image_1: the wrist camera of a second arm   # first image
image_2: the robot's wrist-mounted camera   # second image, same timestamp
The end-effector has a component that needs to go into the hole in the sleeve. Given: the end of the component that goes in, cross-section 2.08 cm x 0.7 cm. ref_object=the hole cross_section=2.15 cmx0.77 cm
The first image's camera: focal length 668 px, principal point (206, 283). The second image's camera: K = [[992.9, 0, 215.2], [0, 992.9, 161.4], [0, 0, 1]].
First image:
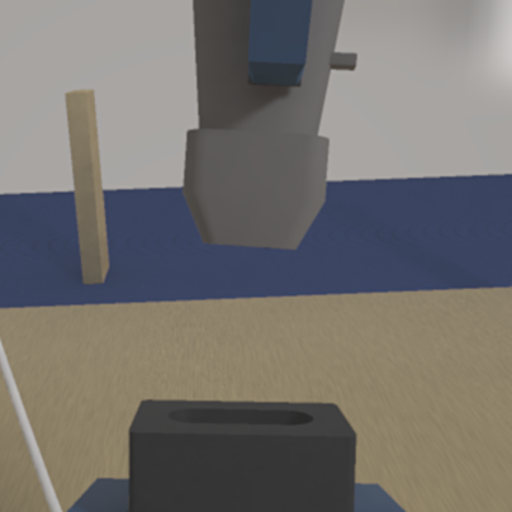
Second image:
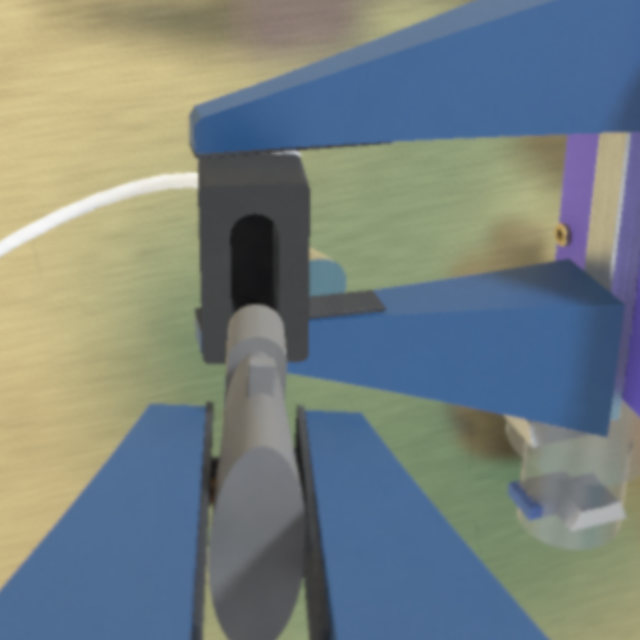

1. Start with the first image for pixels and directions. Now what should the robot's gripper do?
Swing the component's tail end 3 deg left and 3 deg towards the camera, pivoting on its leading end. Turn it 4 deg counterclockwise, as seen from its tail end. Move the component 1 mm left and 2 mm towards the camera. Then guide it straight in.
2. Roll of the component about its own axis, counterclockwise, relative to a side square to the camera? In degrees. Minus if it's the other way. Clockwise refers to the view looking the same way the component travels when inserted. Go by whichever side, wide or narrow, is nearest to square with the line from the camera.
-1
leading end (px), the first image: (249, 246)
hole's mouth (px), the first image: (240, 416)
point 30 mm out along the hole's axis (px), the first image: (244, 211)
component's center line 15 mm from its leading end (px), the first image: (257, 143)
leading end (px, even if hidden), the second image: (252, 353)
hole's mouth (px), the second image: (254, 276)
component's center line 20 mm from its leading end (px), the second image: (254, 435)
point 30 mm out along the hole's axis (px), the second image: (268, 379)
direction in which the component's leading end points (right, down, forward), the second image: [0.02, -0.28, 0.96]
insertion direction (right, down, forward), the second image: [-0.02, -0.33, 0.94]
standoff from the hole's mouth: 25 mm
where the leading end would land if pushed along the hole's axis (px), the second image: (243, 272)
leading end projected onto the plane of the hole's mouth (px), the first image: (246, 413)
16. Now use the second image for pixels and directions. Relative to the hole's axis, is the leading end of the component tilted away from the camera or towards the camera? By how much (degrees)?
3 deg away
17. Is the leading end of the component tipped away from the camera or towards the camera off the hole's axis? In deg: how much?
3 deg away
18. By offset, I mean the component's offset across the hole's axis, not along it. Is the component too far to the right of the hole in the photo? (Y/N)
N
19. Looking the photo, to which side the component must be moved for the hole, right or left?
Right
